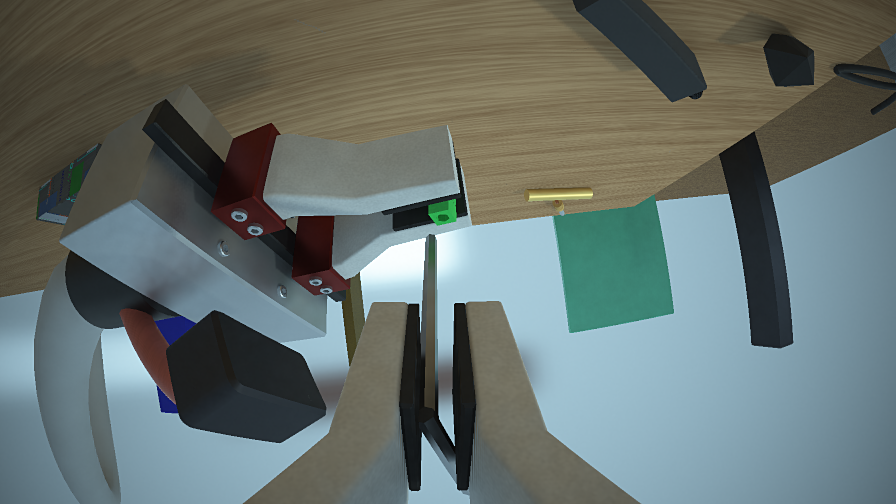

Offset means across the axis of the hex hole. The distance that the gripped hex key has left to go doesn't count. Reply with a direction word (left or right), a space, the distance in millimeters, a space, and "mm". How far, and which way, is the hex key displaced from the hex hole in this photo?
left 3.5 mm

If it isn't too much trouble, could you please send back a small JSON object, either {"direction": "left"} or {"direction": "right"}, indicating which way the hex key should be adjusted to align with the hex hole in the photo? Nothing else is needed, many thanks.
{"direction": "right"}

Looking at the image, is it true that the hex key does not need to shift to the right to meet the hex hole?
No

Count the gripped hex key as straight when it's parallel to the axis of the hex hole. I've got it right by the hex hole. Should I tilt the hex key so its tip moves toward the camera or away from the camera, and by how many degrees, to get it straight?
Tip toward the camera, 35°

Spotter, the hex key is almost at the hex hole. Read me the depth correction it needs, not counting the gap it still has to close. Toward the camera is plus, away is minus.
+7.5 mm

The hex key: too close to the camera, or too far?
Too far
